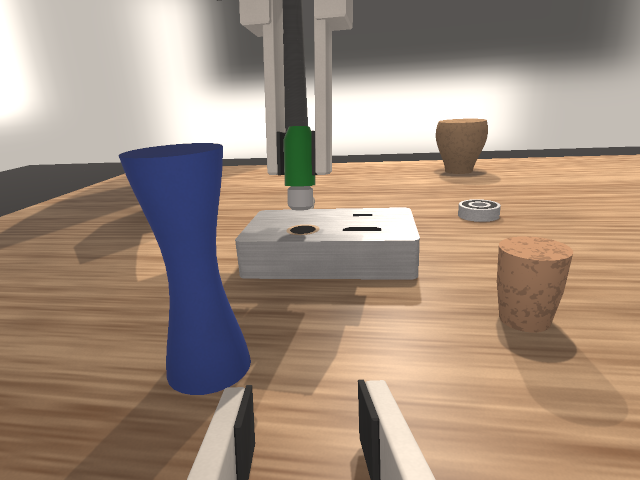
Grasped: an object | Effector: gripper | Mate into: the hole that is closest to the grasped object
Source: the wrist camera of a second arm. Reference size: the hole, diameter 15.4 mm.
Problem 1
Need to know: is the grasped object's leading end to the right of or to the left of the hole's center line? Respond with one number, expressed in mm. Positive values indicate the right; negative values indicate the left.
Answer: -0.6
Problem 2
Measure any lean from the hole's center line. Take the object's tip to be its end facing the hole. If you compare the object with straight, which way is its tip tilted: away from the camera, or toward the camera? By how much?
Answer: Toward the camera, 9 degrees
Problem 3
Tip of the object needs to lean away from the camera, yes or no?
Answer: Yes
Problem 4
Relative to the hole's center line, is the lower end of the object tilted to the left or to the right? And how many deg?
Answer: 3° left
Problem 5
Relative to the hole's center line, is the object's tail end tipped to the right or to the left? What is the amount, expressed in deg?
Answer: 3° right
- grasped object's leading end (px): (300, 209)
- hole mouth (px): (303, 229)
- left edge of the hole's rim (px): (290, 230)
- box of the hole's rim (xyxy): [290, 225, 315, 233]
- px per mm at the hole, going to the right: 1.7
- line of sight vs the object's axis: 83°
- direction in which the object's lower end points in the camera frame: [0.01, 0.98, 0.21]
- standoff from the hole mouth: 12.0 mm
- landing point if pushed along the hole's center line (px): (301, 228)
